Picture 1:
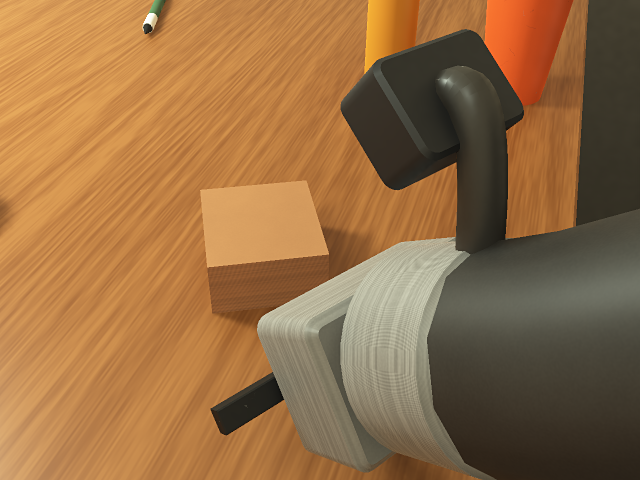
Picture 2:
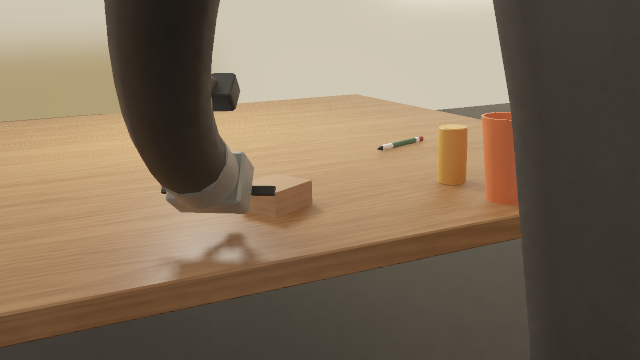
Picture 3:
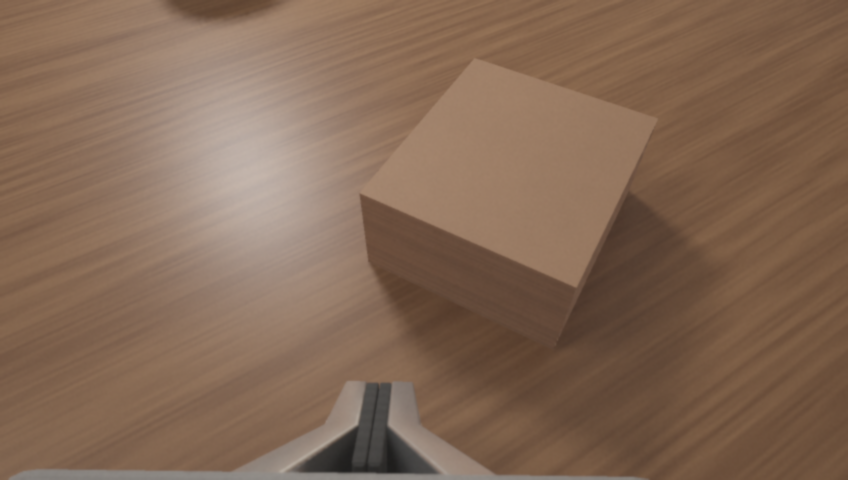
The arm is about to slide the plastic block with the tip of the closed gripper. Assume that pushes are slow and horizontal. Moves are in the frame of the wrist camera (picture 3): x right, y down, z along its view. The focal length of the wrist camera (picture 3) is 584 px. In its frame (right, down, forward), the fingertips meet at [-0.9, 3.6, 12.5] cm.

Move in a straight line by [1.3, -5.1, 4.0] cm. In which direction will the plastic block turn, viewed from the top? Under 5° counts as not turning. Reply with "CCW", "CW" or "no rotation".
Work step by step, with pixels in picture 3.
The push goes from [380, 406] to [438, 183].
In picture 3, it goes mostly up.
The center of mass is at [510, 191]. Projected to the push's height, it's at [514, 171].
The push's line passes left of the center of mass.
Pushing up, left of the center of mass, turns it clockwise.
Answer: CW
